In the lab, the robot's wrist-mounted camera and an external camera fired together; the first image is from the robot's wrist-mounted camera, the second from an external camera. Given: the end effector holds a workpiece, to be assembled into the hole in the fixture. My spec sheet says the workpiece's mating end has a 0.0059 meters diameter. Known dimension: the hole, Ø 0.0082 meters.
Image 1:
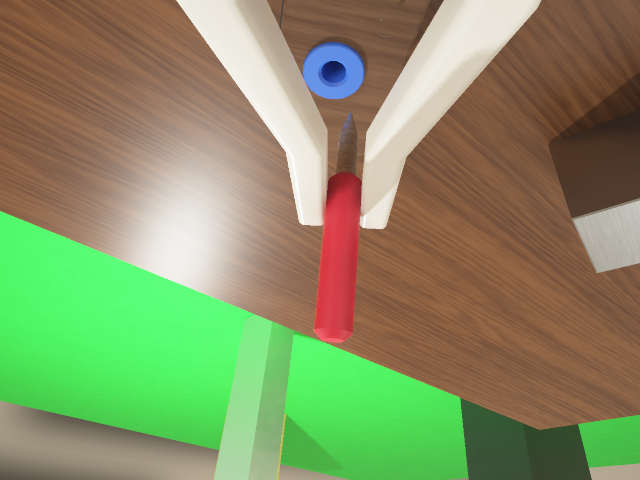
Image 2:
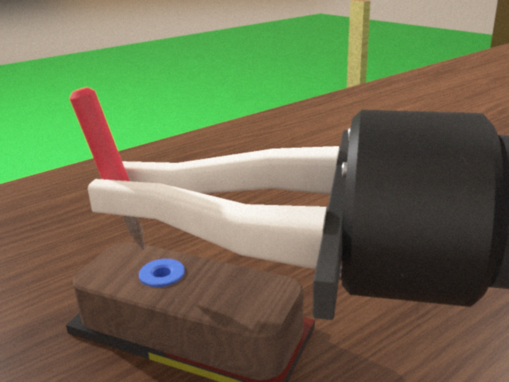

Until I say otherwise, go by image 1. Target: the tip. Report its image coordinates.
(350, 113)
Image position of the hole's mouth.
(333, 73)
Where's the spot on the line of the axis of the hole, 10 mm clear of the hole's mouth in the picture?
(331, 92)
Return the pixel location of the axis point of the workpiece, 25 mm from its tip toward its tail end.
(345, 182)
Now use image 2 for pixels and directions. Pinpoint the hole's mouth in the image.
(161, 270)
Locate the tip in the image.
(143, 249)
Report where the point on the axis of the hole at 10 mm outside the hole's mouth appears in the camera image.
(159, 251)
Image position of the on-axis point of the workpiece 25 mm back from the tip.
(122, 197)
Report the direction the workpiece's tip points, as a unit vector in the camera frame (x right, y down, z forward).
[0.26, 0.89, 0.36]
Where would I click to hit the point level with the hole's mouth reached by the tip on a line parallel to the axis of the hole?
(147, 278)
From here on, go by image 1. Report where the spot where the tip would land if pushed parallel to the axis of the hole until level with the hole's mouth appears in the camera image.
(352, 85)
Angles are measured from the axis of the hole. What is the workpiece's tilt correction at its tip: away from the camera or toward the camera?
The tip needs 14° away from the camera.
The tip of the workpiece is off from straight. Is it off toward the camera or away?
toward
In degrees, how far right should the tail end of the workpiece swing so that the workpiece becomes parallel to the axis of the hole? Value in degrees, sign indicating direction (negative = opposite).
1
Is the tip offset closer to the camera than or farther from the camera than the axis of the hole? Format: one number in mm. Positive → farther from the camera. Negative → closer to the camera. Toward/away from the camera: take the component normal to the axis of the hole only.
4
